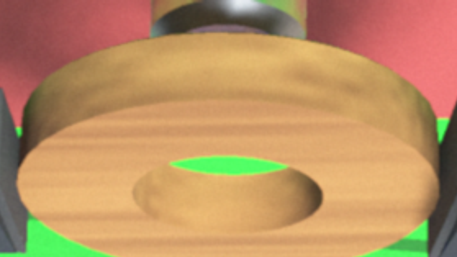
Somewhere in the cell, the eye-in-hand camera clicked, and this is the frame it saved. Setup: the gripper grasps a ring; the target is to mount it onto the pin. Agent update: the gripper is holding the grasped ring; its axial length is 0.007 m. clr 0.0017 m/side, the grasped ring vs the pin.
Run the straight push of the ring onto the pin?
Yes. It's lined up and straight, so slide it straight on.
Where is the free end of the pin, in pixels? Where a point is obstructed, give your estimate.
x=227, y=56
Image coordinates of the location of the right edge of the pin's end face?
x=287, y=57
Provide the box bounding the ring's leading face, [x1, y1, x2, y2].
[21, 30, 437, 216]
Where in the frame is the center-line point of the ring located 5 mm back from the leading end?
x=228, y=177
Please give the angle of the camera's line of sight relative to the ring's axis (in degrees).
64°
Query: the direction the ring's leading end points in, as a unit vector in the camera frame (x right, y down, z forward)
[0.03, -0.97, 0.25]
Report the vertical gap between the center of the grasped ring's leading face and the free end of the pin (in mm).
9.5 mm
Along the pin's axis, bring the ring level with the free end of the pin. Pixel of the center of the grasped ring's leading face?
x=230, y=57
